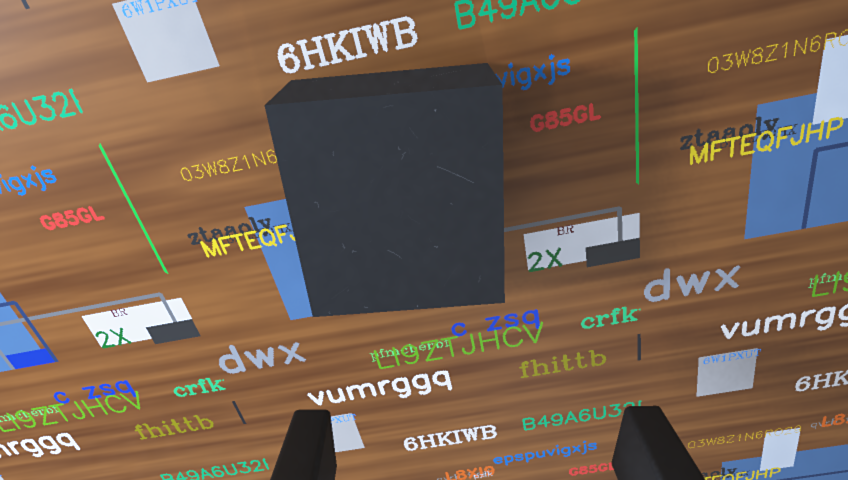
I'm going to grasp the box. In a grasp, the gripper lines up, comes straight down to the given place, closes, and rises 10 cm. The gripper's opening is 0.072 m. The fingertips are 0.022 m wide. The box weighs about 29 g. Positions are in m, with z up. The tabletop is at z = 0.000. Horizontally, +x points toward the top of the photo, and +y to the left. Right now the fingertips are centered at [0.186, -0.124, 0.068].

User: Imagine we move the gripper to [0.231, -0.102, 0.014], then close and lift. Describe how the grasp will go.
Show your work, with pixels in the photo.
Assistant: Open fingertips: [271, 194] and [509, 192]
Their height above the table: 0.014 m
Way in: clear.
The fingers overlap it by 0.016 m from their tips.
Width at the pads: 0.059 m
Once gripped, the pads press on it head-on.
Weight: about 29 g
Center of mass: [398, 192], 0.001 m horizontally from the middle of where it's gripped
The pads can hold that.
Answer: It's held firmly, and lifts cleanly.
